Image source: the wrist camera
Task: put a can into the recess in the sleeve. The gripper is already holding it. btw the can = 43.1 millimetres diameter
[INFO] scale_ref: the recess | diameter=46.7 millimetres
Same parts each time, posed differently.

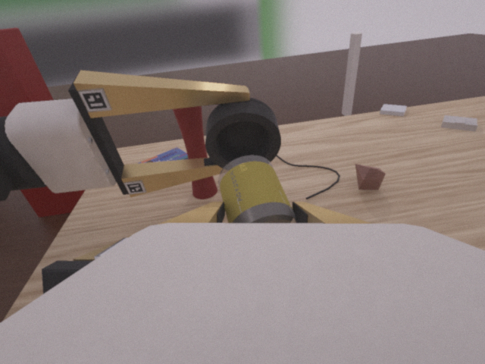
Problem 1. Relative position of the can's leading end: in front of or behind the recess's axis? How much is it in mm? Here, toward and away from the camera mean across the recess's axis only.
Behind, 2.4 mm

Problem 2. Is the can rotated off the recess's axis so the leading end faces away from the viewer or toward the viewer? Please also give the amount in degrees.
Toward, 1.0°

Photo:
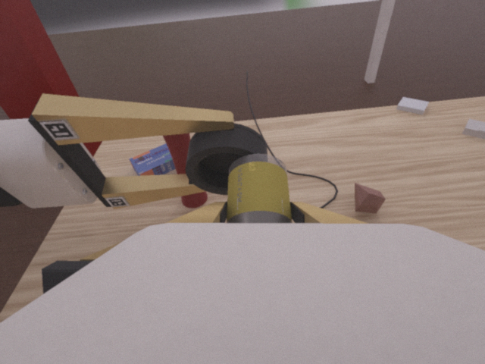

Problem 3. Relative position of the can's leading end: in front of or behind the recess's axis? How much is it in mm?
In front, 5.7 mm

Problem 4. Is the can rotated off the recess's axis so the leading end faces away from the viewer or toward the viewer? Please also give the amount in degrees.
Toward, 0.2°

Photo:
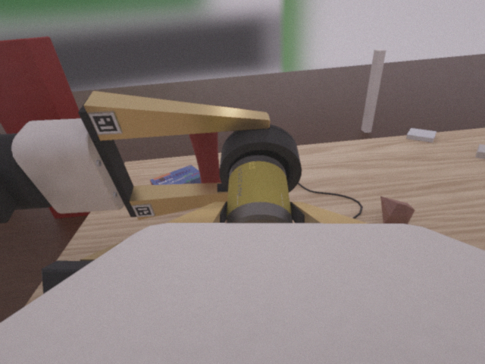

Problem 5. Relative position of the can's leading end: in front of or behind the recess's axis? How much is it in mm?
In front, 0.9 mm

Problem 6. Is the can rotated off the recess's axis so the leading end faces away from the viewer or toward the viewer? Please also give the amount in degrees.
0.0°
